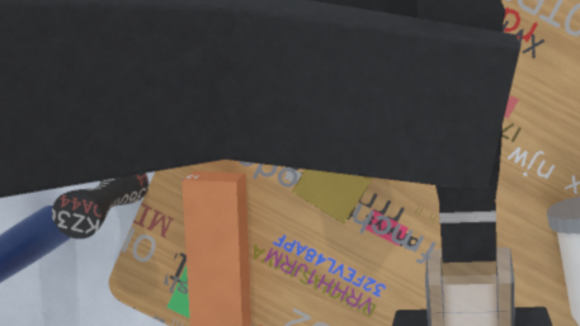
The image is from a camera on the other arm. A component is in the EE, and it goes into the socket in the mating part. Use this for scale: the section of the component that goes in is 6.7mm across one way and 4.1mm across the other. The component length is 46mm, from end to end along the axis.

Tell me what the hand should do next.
It's lined up and straight, so push it straight in.
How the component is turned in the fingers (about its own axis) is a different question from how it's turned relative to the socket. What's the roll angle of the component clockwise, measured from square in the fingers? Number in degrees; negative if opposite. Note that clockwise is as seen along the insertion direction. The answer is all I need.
+2
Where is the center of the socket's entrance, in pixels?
(469, 265)
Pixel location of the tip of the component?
(469, 253)
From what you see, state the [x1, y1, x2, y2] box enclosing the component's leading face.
[442, 244, 497, 263]
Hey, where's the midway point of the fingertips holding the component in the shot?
(494, 92)
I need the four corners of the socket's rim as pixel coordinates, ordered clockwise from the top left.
(441, 257), (496, 255), (497, 274), (440, 276)
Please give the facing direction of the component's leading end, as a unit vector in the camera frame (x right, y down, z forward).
[0.07, 0.90, 0.43]
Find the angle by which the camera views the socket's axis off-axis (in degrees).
57
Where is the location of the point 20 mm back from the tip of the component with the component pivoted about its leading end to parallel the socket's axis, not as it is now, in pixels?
(463, 104)
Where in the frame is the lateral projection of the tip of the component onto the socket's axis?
(468, 253)
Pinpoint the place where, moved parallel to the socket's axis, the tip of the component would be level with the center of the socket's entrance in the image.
(469, 265)
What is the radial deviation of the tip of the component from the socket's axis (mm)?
0
